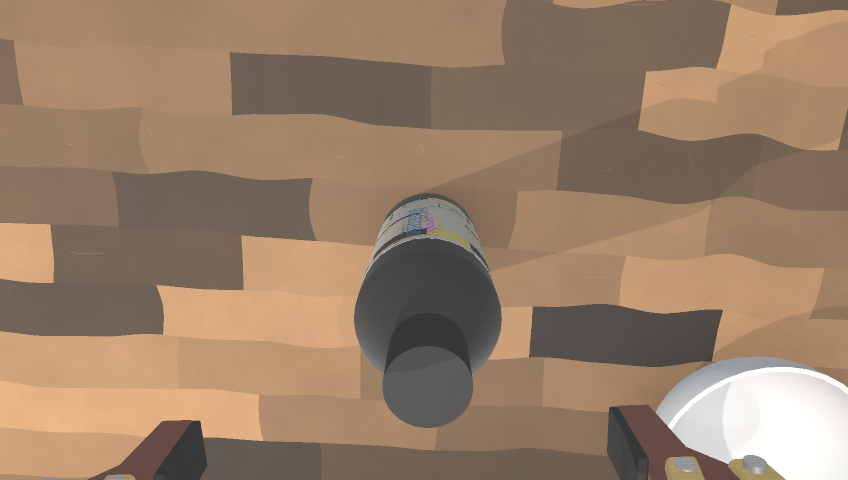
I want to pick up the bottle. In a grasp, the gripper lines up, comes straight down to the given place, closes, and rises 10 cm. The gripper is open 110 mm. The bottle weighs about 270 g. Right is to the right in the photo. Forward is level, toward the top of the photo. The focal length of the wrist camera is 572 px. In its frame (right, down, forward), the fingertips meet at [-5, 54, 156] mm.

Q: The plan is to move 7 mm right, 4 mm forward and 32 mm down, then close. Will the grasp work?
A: Yes.

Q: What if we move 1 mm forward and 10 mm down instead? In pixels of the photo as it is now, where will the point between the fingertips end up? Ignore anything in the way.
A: [406, 411]

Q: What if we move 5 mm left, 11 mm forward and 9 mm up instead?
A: [383, 417]

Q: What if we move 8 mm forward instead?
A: [404, 411]

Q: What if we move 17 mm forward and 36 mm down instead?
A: [408, 326]
